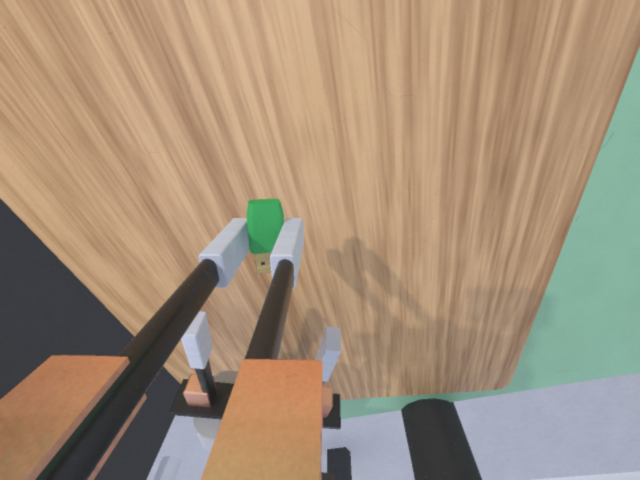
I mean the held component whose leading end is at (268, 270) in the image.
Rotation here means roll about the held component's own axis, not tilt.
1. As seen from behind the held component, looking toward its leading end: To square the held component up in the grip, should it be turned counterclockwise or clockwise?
Clockwise
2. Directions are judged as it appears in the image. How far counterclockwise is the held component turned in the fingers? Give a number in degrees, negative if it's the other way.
+20
